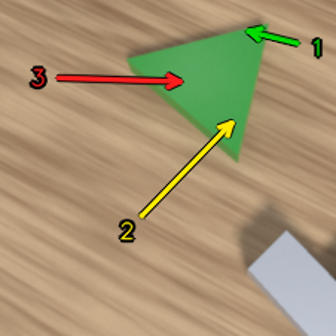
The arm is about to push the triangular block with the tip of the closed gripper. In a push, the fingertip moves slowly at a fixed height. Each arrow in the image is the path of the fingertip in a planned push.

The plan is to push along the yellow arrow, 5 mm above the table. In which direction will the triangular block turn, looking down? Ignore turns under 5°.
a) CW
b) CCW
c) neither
b
